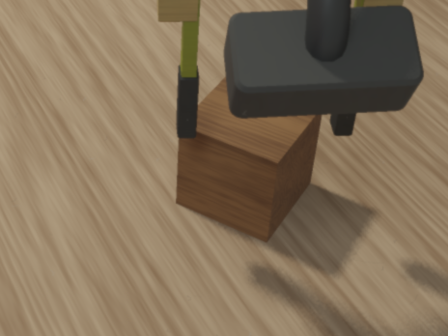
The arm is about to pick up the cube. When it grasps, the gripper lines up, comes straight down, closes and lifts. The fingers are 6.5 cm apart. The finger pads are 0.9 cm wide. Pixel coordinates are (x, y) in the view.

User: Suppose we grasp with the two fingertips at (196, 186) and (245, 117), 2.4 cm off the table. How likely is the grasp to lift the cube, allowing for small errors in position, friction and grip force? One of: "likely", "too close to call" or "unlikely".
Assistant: likely
